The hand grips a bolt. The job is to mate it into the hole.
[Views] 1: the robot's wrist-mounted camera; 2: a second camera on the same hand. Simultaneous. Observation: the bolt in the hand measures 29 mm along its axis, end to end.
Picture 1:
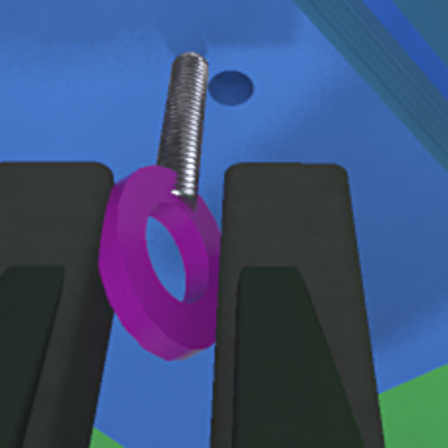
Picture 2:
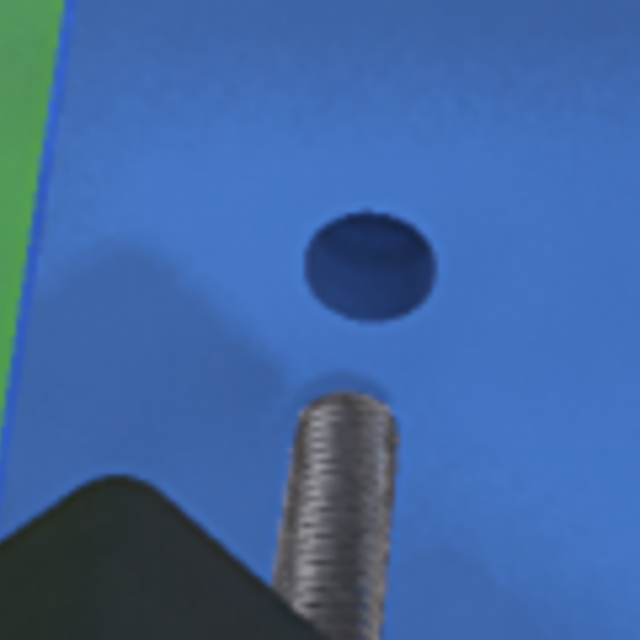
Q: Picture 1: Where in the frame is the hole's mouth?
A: x=230, y=88

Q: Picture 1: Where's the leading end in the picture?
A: x=190, y=66

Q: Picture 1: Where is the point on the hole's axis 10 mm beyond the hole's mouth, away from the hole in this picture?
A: x=227, y=159

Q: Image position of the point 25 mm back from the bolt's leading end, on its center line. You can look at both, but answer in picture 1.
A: x=162, y=292

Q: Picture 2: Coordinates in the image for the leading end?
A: x=347, y=428

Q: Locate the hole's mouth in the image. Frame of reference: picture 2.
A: x=370, y=267

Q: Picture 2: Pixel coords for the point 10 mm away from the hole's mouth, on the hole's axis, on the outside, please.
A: x=347, y=448

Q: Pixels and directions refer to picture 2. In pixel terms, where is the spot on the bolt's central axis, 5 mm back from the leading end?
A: x=336, y=522

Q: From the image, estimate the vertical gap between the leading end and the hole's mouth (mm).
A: 2 mm

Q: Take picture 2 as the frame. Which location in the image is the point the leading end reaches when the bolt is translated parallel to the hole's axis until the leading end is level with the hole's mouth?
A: x=351, y=397

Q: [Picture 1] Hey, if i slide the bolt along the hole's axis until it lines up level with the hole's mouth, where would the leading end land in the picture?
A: x=191, y=55

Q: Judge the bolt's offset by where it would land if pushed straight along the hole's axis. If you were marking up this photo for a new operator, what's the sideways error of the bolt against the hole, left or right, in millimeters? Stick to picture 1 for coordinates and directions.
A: Left, 4 mm

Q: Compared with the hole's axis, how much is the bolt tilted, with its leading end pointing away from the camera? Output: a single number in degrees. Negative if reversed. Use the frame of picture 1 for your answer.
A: 0

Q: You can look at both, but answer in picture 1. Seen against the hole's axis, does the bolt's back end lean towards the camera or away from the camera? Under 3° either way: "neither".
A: neither

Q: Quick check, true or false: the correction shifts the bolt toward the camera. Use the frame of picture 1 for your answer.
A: False

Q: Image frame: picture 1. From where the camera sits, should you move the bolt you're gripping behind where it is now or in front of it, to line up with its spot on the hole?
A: Behind
